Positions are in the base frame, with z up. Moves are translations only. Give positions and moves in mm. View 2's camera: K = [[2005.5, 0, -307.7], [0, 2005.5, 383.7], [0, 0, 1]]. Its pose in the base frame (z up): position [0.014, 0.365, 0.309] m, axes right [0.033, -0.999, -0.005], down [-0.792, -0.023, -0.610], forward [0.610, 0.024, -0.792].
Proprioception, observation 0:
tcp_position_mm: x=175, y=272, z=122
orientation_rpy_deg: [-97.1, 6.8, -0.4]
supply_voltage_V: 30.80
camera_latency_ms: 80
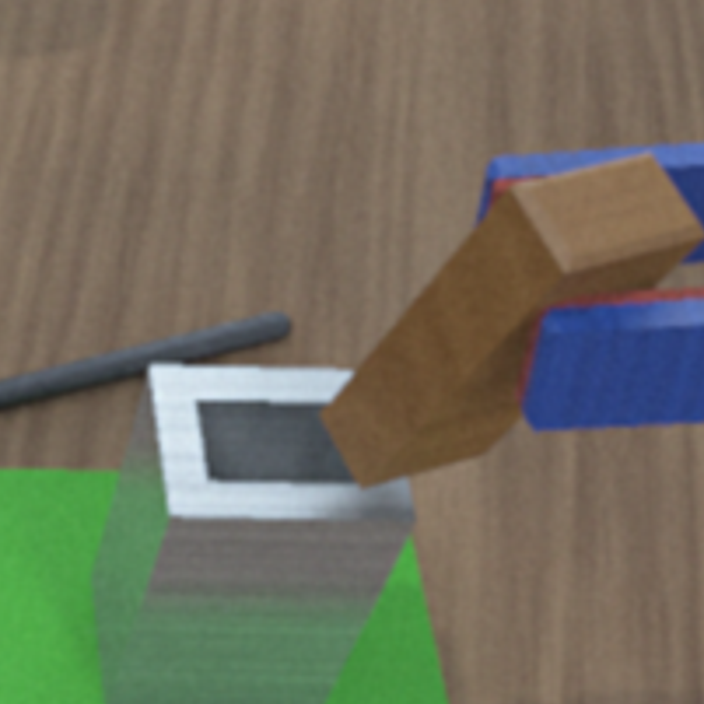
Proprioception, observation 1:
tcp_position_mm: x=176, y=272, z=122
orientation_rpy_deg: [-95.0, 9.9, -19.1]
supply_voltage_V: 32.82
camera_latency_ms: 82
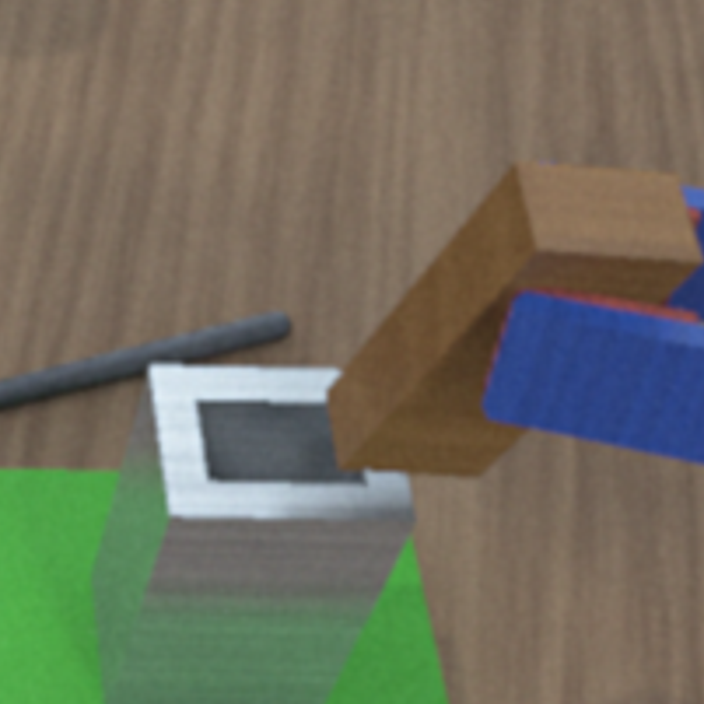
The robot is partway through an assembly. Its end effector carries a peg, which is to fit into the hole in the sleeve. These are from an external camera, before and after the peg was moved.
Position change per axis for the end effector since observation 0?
x=1, y=0, z=0
